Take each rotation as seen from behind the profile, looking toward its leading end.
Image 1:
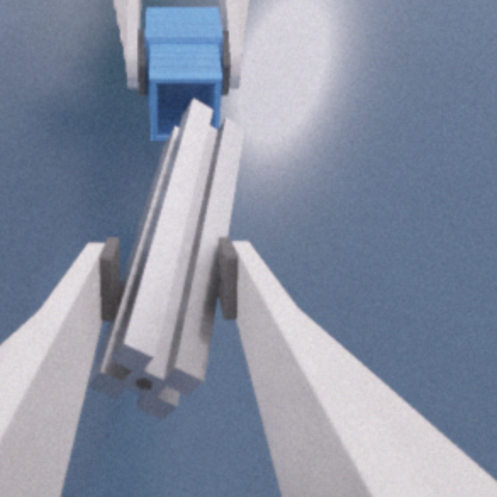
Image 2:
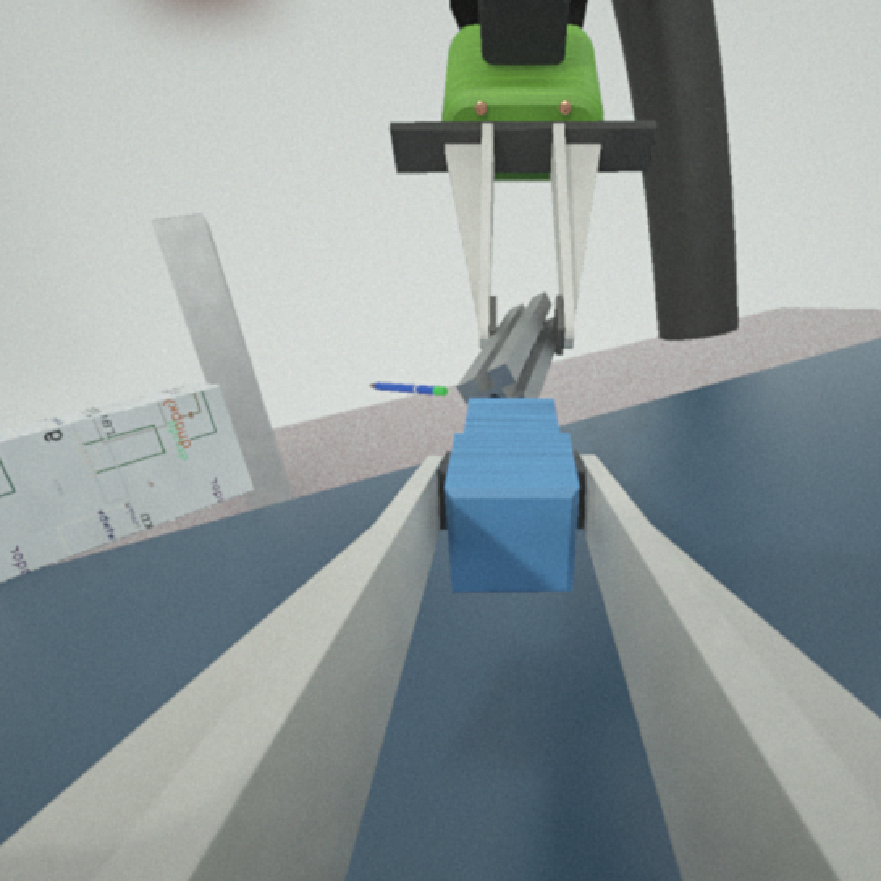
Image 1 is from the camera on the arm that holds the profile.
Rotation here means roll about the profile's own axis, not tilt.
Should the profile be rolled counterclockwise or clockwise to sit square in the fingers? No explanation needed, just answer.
counterclockwise
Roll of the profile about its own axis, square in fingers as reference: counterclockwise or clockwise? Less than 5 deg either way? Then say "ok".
clockwise
